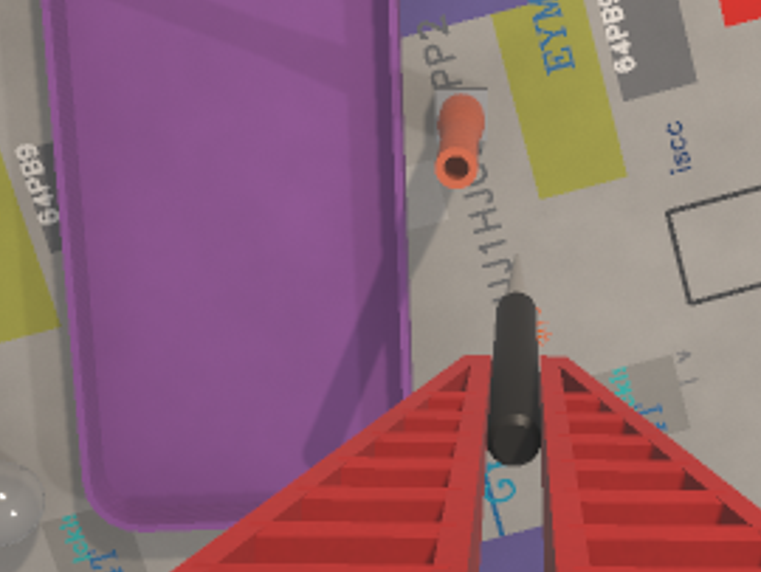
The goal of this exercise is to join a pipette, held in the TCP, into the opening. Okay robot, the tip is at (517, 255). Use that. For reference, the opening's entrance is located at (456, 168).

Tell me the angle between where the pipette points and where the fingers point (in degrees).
0°
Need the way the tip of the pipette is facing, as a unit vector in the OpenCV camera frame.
[-0.02, -0.16, 0.99]
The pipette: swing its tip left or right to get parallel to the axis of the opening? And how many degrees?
Left, 2°
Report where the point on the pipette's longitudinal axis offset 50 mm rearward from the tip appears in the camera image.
(516, 320)
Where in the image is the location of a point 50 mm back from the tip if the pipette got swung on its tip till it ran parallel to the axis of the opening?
(526, 321)
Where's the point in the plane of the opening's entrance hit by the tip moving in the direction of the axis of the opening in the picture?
(514, 235)
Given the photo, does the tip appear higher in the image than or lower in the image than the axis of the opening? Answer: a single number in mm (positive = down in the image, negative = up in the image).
+16.8
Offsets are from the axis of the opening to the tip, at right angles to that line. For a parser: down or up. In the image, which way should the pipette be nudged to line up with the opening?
up
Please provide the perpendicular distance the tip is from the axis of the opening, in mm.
21.8 mm
